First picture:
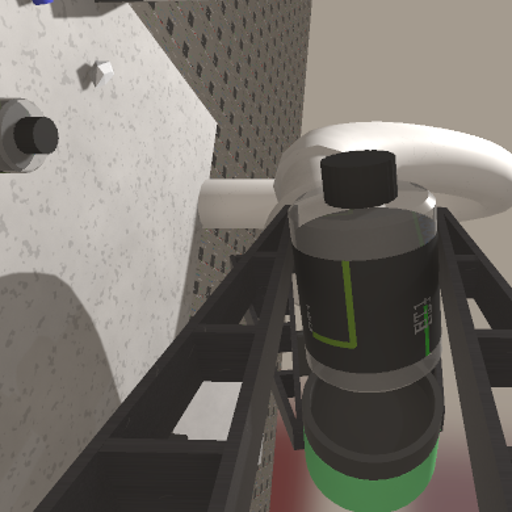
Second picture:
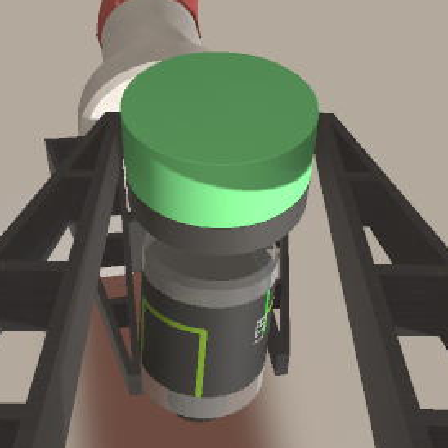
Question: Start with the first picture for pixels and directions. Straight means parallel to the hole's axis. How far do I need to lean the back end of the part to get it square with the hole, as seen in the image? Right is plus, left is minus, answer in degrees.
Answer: 6°
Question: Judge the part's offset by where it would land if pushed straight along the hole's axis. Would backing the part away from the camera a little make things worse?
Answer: No
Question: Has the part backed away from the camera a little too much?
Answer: No
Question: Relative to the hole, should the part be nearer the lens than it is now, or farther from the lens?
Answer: Farther
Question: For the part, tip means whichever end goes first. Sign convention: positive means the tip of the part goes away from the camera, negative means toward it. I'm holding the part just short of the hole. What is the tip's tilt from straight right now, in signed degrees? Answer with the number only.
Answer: -13
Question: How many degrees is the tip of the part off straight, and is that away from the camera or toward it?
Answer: 13°, toward the camera
